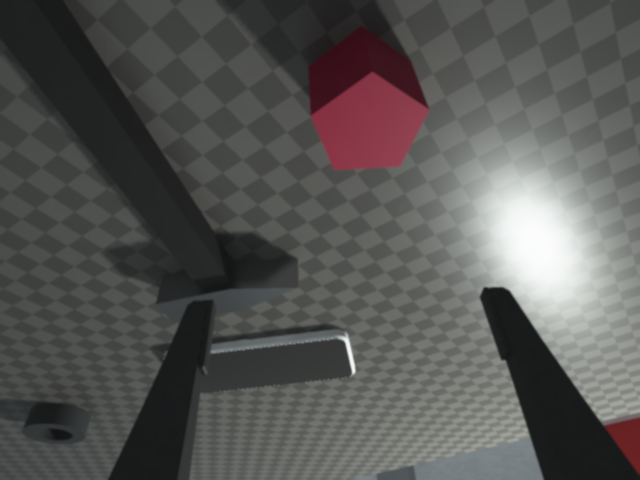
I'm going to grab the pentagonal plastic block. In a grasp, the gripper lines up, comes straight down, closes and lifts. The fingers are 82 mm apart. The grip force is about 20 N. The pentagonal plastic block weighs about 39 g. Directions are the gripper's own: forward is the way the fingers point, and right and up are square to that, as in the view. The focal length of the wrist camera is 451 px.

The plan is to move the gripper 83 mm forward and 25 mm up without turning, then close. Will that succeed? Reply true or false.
true

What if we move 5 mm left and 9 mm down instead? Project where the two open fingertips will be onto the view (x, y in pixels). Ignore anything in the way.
(206, 319) and (460, 308)

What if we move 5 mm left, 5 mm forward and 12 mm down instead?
(209, 312) and (454, 301)
